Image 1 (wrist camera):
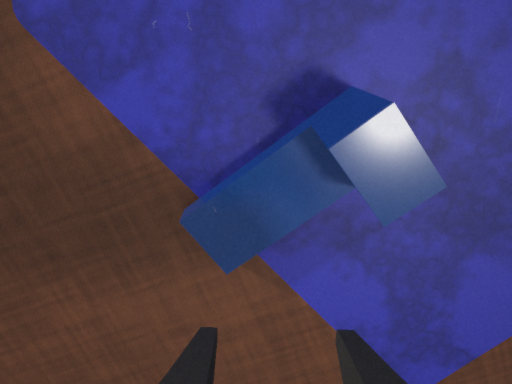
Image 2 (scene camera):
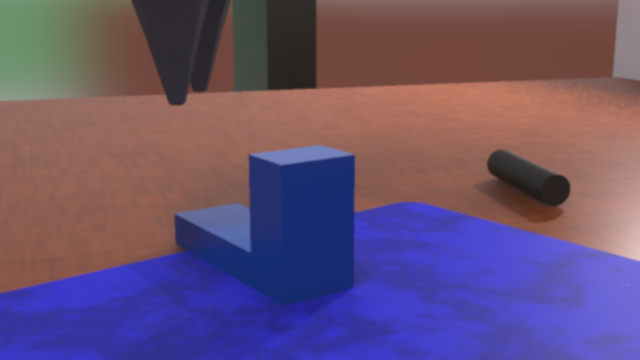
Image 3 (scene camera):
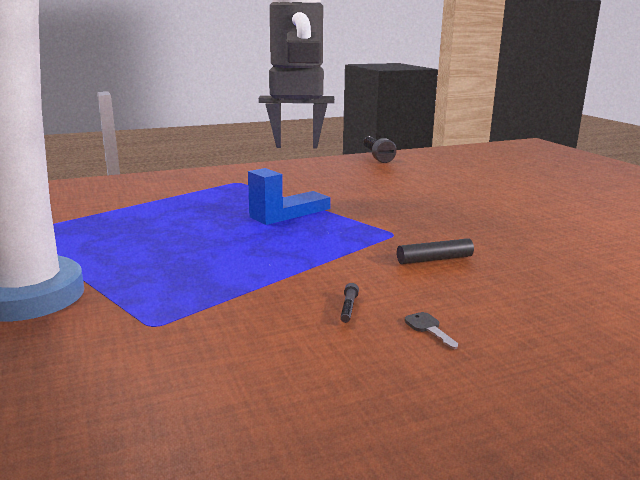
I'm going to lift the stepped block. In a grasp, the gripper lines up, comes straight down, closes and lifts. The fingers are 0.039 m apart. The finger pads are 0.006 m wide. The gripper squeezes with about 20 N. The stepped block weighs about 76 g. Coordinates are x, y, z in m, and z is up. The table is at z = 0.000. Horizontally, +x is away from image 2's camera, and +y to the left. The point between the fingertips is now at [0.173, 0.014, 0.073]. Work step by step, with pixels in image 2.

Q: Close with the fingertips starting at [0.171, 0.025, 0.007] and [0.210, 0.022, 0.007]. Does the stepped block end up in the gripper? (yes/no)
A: Open fingertips: [171, 244] and [190, 221]
Their height above the table: 0.007 m
Way in: clear.
The fingers overlap it by 0.009 m from their tips.
They meet a corner or a slope.
That's too steep for friction to hold.
Answer: no
